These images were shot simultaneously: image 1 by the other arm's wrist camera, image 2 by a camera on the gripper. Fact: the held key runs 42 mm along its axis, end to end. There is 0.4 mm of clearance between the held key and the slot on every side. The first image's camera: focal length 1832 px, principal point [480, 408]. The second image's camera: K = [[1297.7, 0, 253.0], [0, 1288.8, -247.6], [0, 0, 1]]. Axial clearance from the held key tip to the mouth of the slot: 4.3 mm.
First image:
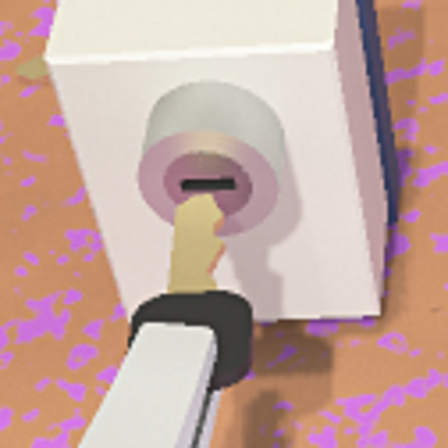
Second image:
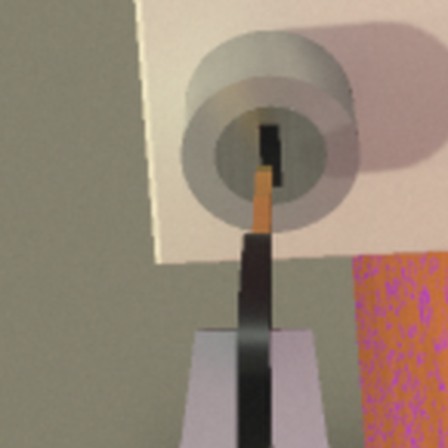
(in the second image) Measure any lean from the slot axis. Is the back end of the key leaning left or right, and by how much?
Left, 2°
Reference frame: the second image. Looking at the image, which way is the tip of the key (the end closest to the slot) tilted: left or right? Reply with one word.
right
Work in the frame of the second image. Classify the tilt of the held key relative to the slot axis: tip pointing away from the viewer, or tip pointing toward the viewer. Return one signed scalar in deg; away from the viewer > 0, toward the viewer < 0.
+4
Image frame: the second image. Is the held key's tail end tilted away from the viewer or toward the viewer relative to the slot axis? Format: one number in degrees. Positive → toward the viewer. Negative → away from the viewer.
+4
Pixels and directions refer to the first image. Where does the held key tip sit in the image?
[204, 199]
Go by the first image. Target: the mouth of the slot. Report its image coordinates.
[208, 184]
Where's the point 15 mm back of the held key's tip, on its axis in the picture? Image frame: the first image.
[198, 261]
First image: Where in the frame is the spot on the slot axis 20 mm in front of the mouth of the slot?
[193, 271]
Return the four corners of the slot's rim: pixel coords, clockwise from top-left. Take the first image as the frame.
[178, 180], [234, 177], [237, 189], [182, 192]
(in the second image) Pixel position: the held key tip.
[264, 175]
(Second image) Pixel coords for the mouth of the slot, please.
[270, 156]
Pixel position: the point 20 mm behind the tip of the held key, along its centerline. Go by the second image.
[259, 269]
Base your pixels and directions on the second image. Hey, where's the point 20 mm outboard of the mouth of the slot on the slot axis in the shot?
[273, 254]
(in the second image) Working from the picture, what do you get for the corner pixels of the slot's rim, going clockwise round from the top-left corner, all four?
[258, 124], [279, 123], [282, 186], [261, 187]
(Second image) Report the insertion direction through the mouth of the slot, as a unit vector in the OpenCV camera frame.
[-0.01, -0.26, 0.96]
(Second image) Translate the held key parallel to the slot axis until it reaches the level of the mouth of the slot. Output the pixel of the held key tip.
[264, 156]
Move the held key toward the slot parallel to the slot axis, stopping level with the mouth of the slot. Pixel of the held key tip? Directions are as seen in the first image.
[207, 181]
